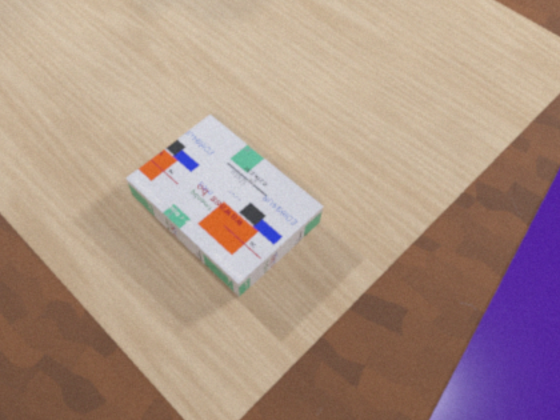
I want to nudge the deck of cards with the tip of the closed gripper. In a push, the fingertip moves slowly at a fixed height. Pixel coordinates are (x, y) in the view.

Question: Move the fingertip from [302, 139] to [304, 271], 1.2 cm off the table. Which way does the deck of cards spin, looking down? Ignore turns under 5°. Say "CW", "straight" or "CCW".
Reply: CW
